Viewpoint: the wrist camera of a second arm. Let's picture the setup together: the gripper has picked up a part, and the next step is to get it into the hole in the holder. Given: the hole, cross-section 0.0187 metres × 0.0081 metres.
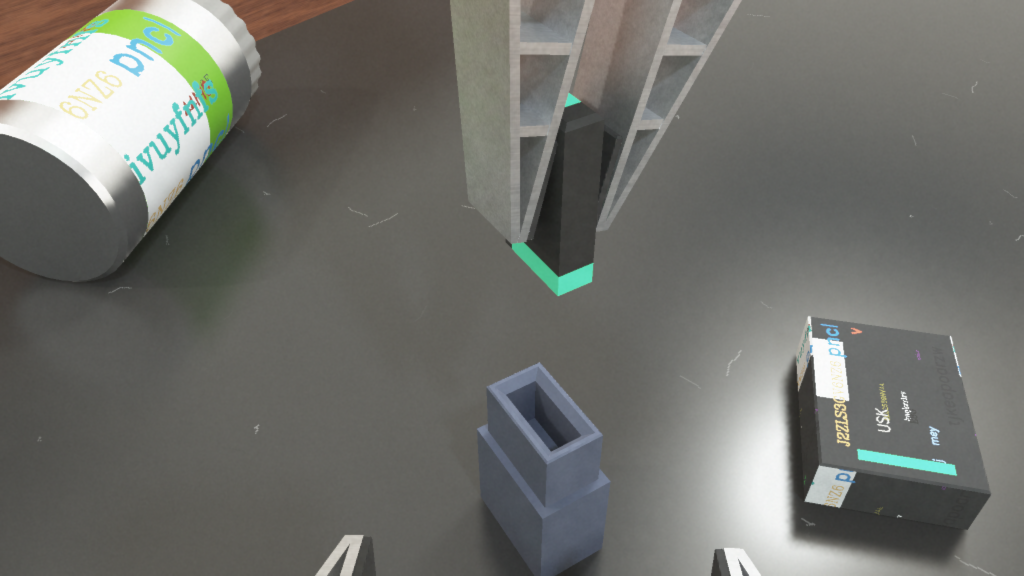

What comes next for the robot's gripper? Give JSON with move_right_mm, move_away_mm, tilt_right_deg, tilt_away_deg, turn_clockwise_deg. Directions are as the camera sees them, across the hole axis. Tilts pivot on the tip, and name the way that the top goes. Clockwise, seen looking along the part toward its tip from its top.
{"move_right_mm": 0.0, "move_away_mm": 0.0, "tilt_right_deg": 0, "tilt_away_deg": 0, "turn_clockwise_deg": 0}
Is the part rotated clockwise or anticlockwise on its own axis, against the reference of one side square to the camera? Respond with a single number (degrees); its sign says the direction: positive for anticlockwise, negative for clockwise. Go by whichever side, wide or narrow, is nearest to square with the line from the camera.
34
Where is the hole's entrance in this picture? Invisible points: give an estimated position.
[543, 409]
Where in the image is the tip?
[547, 265]
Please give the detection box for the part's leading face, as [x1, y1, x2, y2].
[512, 237, 583, 295]
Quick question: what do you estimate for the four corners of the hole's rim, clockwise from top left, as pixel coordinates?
[505, 389], [535, 375], [582, 430], [551, 446]
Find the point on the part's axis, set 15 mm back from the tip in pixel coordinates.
[549, 200]
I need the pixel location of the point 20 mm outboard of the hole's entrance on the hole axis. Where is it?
[544, 346]
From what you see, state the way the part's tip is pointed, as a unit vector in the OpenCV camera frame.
[0.01, 0.75, 0.67]
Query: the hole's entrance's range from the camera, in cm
18.3 cm
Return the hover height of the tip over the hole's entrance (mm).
42.0 mm
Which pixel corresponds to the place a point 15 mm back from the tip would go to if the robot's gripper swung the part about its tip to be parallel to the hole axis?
[549, 200]
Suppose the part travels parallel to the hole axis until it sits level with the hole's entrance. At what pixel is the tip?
[542, 409]
